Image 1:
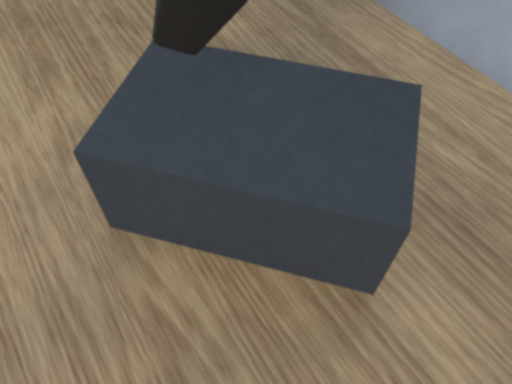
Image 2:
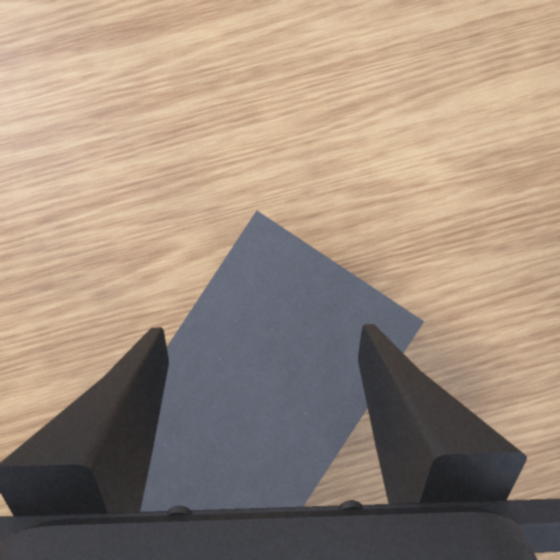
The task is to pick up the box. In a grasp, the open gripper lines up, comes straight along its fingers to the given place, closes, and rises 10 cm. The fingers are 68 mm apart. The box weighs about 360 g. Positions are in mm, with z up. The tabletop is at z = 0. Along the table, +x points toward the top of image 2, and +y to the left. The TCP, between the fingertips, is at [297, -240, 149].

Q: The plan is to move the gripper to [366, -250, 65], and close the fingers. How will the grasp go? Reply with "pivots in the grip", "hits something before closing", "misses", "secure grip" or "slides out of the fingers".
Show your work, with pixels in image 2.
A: Open fingertips: [221, 194] and [344, 194]
Their height above the table: 65 mm
Way in: clear.
The fingers overlap it by 17 mm from their tips.
They meet a corner or a slope.
That's too steep for friction to hold.
Answer: slides out of the fingers
